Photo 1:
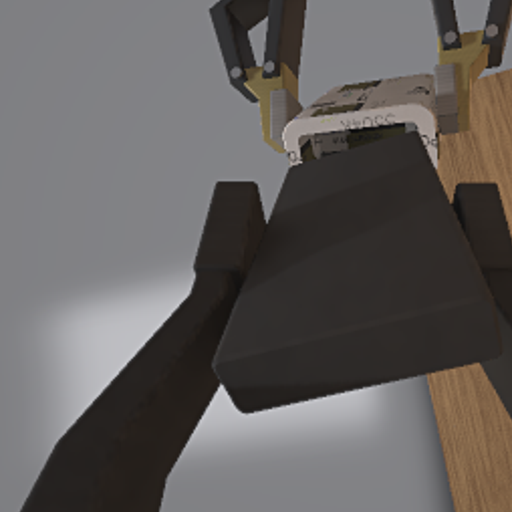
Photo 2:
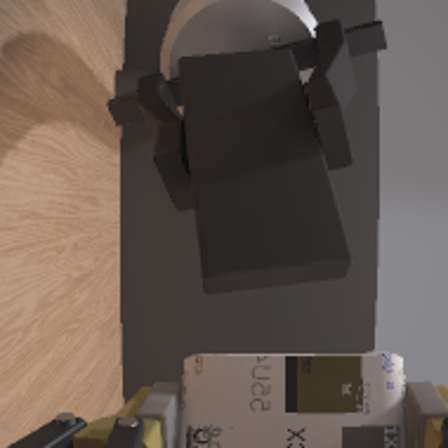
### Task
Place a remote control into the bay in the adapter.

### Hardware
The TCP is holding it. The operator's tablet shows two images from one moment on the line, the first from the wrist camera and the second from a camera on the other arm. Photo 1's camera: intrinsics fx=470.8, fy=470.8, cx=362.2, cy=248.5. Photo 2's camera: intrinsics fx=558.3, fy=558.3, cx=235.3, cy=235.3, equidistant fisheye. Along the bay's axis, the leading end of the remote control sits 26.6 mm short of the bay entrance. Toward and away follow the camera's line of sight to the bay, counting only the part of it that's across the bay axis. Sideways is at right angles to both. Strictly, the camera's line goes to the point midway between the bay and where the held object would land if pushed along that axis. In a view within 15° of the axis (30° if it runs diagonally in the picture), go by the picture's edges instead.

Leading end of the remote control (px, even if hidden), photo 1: (357, 166)
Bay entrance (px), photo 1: (358, 147)
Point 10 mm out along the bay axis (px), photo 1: (353, 155)
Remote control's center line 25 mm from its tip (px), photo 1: (357, 194)
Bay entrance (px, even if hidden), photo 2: (294, 367)
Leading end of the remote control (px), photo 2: (278, 278)
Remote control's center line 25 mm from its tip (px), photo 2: (264, 207)
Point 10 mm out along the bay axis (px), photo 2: (294, 333)
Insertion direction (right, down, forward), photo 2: [-0.04, 0.88, -0.48]
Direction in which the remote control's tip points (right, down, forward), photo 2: [0.14, 0.85, -0.50]
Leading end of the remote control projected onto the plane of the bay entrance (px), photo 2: (278, 366)
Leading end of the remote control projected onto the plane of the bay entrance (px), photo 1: (369, 142)
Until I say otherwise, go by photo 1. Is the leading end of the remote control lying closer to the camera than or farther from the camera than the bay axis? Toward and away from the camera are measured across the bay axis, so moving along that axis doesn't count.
Closer
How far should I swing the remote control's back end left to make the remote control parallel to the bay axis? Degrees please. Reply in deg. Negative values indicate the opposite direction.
9
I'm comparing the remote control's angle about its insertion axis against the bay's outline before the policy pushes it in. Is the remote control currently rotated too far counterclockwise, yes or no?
Yes.
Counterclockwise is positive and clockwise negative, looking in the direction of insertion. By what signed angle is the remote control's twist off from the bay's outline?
+7°
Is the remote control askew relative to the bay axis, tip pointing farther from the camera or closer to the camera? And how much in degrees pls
6 degrees farther
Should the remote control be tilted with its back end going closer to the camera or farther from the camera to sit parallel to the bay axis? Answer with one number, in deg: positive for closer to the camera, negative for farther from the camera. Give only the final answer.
-6
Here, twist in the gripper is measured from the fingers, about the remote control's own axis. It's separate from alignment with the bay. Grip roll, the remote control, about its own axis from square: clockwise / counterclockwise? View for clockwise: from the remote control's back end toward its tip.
Counterclockwise
